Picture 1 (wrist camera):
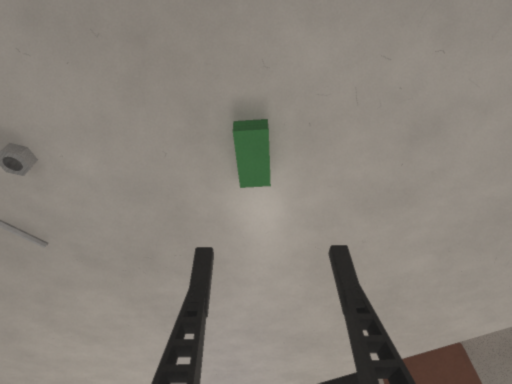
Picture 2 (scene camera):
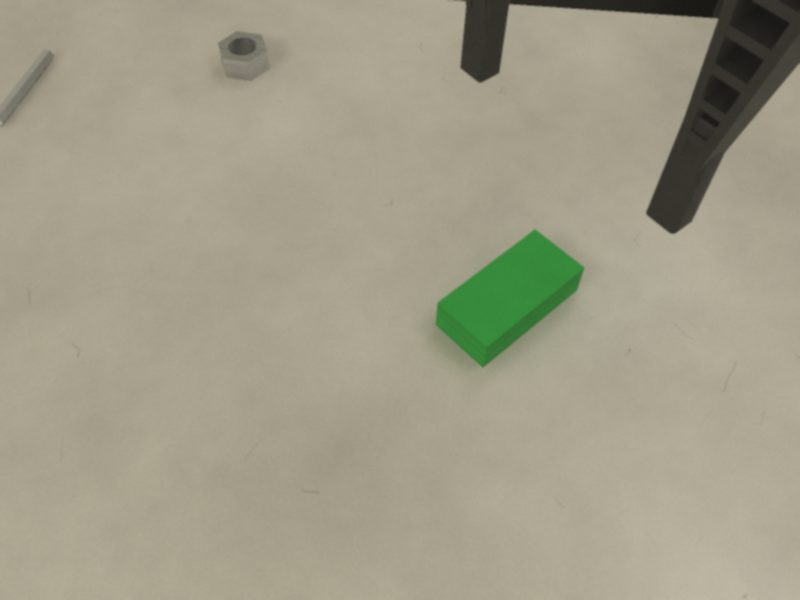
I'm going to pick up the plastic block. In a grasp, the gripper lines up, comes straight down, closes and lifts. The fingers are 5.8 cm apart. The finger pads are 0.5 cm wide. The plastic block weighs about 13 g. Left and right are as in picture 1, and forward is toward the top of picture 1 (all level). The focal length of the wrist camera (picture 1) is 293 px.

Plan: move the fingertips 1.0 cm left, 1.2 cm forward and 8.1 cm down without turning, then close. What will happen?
It's held firmly, and lifts cleanly.

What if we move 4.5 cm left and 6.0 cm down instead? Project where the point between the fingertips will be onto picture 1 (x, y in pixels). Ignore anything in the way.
[197, 176]

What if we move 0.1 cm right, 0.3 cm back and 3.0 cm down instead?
[269, 211]

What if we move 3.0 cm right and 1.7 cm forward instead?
[337, 226]

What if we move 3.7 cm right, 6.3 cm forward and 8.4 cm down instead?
[331, 61]
